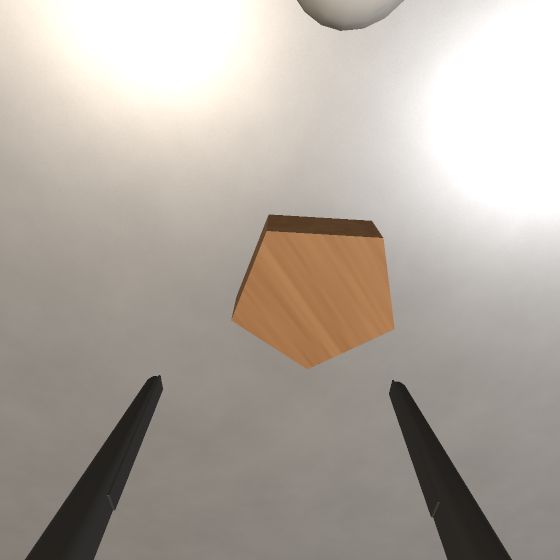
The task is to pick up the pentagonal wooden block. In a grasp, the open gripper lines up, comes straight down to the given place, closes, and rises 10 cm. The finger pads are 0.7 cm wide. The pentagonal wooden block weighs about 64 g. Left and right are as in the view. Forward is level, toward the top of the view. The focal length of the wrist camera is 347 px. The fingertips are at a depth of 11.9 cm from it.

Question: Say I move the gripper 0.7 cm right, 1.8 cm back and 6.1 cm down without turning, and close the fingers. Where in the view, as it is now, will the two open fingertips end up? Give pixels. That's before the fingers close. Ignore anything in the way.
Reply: (217, 320) and (367, 324)

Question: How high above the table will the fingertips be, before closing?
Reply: 2.1 cm

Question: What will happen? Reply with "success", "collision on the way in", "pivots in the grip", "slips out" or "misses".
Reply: collision on the way in
